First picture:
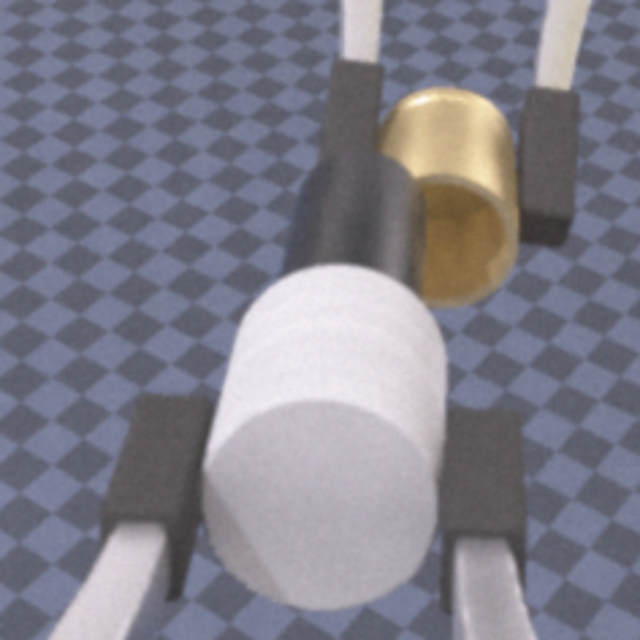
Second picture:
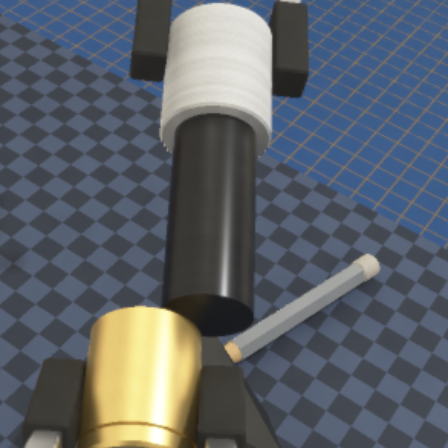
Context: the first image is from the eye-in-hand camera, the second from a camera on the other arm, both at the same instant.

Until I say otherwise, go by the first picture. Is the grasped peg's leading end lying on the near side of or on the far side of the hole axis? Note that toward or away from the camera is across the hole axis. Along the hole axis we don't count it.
Near side
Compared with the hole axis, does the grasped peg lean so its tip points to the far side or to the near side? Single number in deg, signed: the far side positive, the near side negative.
7
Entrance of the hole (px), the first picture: (441, 241)
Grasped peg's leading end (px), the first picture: (361, 211)
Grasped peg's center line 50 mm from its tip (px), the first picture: (332, 412)
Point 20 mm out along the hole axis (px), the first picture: (437, 329)
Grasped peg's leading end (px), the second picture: (207, 316)
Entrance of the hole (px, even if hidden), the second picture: (146, 338)
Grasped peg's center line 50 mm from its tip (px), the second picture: (217, 97)
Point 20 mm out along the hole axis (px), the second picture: (153, 248)
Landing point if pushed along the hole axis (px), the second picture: (206, 327)
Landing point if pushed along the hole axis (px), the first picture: (362, 202)
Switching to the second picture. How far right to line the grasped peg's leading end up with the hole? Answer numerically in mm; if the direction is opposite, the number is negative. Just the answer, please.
-11
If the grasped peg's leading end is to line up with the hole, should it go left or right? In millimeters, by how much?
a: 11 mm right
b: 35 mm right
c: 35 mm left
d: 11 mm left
d
